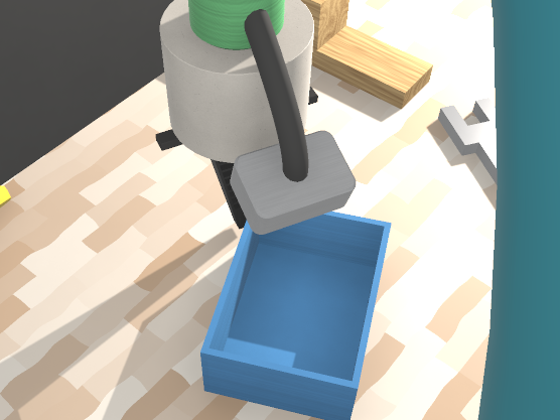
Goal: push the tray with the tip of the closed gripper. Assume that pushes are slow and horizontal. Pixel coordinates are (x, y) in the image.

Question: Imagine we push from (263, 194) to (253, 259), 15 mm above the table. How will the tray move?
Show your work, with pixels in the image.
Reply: In the image, it goes mostly down.
The center of mass is at (299, 310).
The push's line passes left of the center of mass.
Pushing down, left of the center of mass, turns it counterclockwise.
Answer: It slides, and turns counterclockwise by about 15° (seen from above).
